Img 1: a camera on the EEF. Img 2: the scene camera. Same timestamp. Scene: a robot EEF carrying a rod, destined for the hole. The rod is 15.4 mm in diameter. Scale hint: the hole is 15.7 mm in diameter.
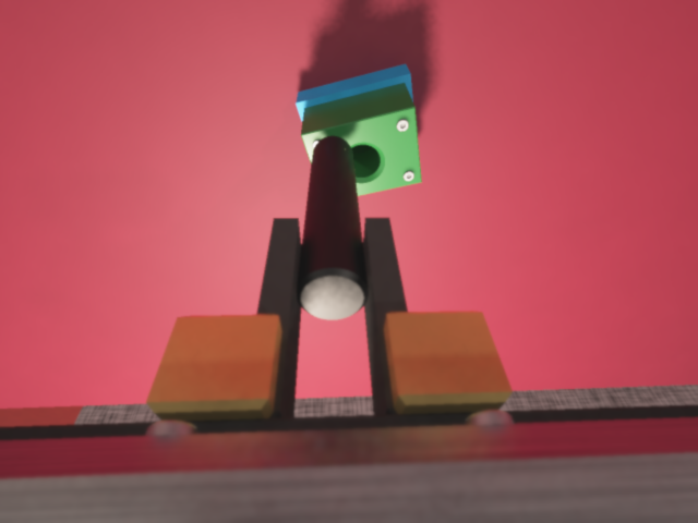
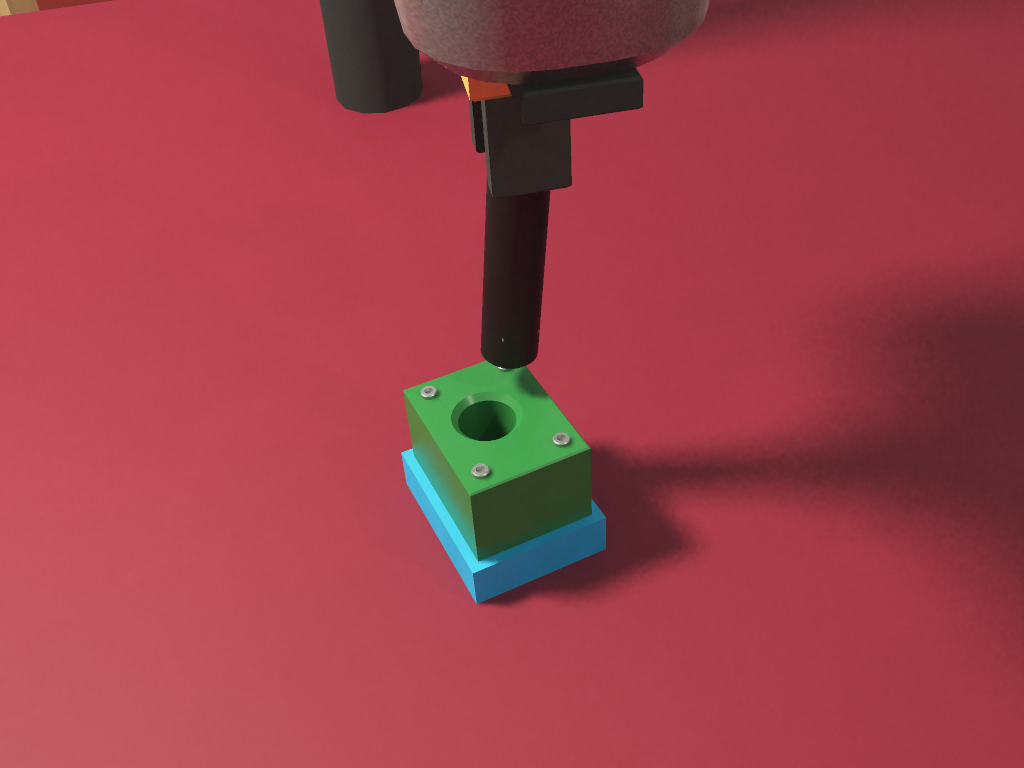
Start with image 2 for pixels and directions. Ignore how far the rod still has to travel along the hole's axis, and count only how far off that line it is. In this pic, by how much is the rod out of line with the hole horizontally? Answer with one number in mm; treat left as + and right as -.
-7 mm
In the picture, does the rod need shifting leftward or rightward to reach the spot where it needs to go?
It needs shifting leftward.
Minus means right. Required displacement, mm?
7 mm
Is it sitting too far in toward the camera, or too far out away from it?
Too far out away from it
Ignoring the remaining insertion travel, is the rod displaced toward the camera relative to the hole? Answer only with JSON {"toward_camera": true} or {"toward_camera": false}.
{"toward_camera": false}
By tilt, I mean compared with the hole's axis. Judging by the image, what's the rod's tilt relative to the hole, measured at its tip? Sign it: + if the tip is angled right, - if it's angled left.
-6°
